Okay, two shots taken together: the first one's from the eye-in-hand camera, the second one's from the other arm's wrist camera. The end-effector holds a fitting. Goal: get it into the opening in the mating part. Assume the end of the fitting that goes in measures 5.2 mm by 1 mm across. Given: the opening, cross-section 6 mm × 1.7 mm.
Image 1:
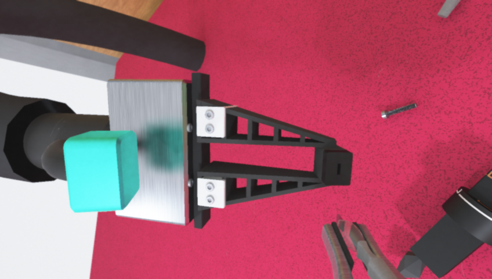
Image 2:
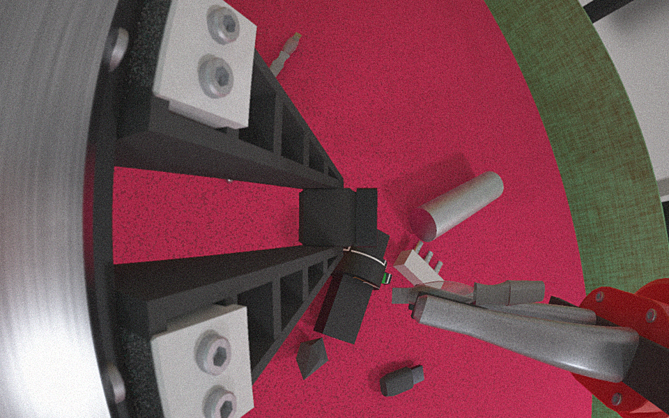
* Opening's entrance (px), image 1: (338, 169)
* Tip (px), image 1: (337, 218)
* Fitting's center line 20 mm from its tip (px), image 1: (354, 239)
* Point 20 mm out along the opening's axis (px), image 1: (355, 181)
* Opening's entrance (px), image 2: (377, 217)
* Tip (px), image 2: (391, 295)
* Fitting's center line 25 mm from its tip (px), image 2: (468, 294)
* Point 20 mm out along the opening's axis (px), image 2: (440, 217)
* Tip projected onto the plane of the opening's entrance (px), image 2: (376, 295)
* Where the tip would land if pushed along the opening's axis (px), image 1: (333, 214)
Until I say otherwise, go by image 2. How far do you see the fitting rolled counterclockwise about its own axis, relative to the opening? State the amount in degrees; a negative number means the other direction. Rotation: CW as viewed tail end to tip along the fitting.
0
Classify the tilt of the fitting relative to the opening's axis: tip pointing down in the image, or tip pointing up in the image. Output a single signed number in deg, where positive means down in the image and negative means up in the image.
0
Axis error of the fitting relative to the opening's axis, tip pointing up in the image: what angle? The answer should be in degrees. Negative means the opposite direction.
0
